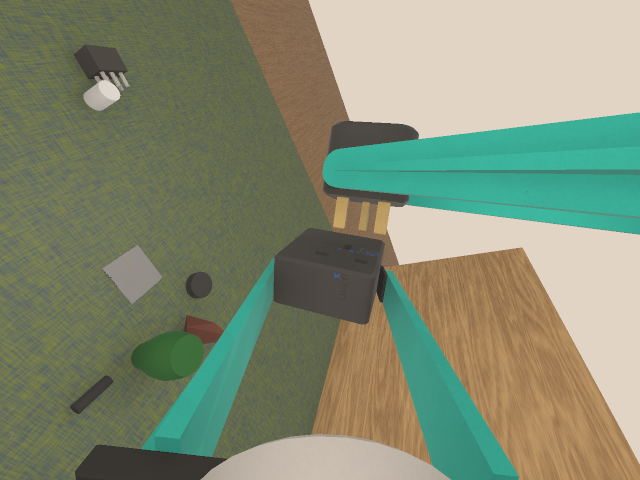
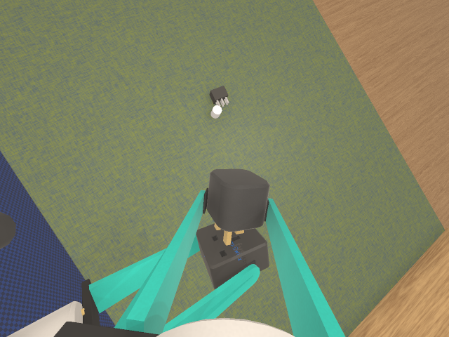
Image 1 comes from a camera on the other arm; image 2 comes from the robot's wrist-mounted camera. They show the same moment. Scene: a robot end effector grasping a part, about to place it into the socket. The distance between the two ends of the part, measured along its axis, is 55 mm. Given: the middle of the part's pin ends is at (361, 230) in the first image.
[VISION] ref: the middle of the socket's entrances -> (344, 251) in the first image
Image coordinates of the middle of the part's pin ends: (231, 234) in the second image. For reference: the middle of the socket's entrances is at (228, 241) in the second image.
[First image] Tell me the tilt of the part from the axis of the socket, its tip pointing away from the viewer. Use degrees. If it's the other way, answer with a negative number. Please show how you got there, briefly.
If it were straight, the part would be seen about 72° from end-on
It's seen about 88° from end-on
Its tail end leans 88 - 72 = 16° away from the viewer, so its tip points toward the viewer
Answer: -16
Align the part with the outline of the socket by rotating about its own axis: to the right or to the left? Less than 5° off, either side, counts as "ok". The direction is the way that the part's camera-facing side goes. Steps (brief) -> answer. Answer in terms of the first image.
Across its tip, its midline runs from (336, 227) to (386, 234)
Matched to the socket, that would run from (337, 227) to (386, 234)
So it's rolled about 1° to the right
Answer: ok
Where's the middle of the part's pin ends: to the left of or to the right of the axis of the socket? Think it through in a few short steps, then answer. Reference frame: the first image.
Tip at (361, 230), socket at (344, 251)
Gap along the axis ≈ 13.1 mm
Pushed straight in, it lands at (358, 251)
Its miss has a component of 13.3 px to the right
Scale that way ≈ 1.72 px/mm
Offset = 13.3 / 1.72 = 7.7 mm
Answer: Right
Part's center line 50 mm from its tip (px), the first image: (373, 142)
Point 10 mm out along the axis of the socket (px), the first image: (346, 234)
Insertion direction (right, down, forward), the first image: [-0.08, 0.94, 0.32]
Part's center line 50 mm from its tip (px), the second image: (238, 181)
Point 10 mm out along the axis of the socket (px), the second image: (226, 232)
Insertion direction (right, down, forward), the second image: [0.15, 0.93, 0.34]
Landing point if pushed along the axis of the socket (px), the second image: (233, 245)
